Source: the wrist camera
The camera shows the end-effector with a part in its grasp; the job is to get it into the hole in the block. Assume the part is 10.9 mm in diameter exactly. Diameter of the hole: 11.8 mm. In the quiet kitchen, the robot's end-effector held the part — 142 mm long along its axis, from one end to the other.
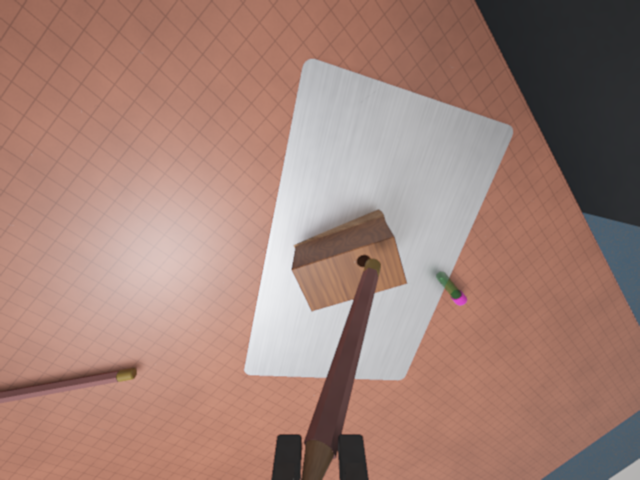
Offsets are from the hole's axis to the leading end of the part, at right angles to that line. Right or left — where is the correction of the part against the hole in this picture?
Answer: Left
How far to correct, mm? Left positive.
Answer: 6.1 mm
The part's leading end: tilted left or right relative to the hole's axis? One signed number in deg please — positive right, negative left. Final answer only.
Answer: 16
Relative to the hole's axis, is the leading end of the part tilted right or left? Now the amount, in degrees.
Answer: right, 16 degrees
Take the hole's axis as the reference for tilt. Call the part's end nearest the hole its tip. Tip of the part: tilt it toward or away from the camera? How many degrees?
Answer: Toward, 8°
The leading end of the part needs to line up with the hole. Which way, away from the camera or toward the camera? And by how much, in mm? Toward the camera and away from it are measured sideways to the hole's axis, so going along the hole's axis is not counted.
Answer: away, 6.3 mm
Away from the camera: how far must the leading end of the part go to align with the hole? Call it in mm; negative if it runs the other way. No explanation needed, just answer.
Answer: 6.3
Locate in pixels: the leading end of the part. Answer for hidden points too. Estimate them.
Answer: [373, 264]
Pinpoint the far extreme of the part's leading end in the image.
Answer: [375, 270]
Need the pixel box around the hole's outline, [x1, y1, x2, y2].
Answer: [356, 254, 371, 267]
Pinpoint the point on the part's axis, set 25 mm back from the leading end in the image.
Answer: [368, 283]
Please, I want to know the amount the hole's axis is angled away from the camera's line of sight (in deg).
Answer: 31 degrees
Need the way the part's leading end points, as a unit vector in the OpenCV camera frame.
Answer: [0.31, -0.39, 0.87]
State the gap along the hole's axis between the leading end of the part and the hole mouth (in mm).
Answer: 19.0 mm
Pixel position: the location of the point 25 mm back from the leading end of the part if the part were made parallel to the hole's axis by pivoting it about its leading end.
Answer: [380, 284]
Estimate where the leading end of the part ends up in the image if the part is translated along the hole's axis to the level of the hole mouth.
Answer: [369, 252]
